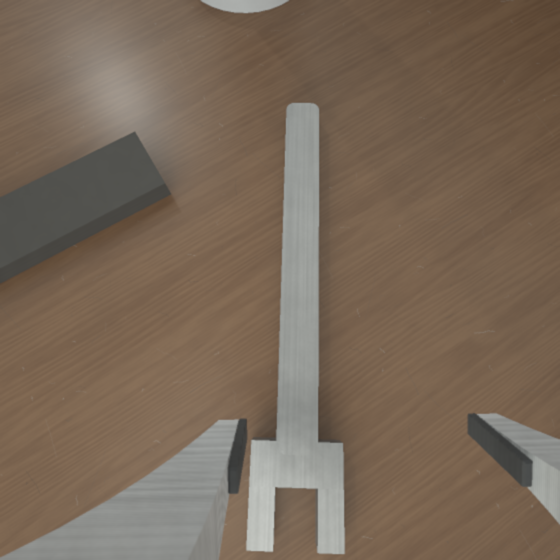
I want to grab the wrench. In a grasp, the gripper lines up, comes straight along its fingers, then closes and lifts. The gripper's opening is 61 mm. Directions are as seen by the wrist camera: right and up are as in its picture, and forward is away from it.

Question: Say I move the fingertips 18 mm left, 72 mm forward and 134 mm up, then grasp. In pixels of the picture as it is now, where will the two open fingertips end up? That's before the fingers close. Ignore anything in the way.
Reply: [222, 81] and [353, 78]

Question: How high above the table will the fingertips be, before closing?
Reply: 44 mm

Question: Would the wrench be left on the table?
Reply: Yes.

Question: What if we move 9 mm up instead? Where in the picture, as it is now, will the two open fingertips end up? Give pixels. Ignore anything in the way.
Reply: [247, 395] and [466, 390]

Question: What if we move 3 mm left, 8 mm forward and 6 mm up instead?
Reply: [238, 397] and [442, 392]

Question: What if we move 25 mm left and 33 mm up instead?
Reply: [155, 308] and [375, 303]

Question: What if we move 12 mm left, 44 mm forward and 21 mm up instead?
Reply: [227, 331] and [382, 328]

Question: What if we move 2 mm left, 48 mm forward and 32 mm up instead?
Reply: [252, 303] and [403, 299]

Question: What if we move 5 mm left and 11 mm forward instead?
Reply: [235, 414] and [434, 409]
